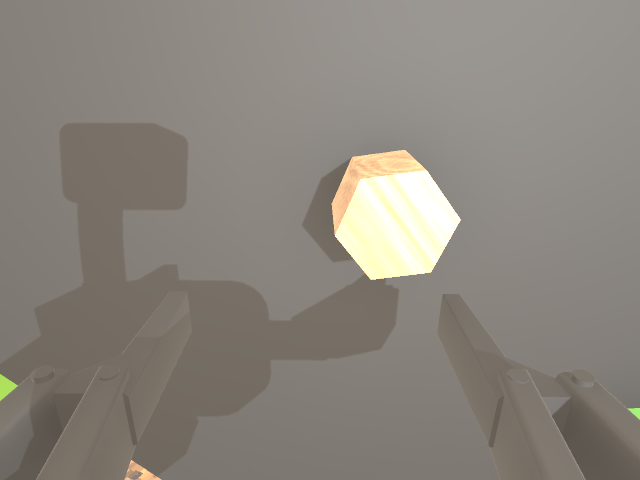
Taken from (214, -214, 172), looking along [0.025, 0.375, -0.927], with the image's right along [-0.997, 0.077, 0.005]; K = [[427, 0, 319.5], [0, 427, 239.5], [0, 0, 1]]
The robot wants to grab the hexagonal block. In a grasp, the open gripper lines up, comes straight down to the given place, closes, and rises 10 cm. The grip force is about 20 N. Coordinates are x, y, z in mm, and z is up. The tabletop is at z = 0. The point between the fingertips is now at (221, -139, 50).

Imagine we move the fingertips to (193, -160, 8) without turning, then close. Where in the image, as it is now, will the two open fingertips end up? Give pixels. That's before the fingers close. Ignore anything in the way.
(279, 207) and (484, 209)

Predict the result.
It's held firmly, and lifts cleanly.
